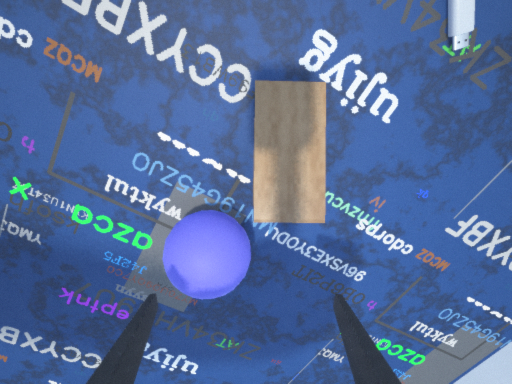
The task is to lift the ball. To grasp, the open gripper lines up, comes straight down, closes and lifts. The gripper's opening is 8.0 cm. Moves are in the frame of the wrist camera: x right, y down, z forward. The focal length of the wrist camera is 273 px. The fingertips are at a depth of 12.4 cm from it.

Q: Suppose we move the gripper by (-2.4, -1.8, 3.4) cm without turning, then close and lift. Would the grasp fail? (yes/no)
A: no

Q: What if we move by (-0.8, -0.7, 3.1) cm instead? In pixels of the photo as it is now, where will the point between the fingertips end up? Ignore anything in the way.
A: (234, 266)
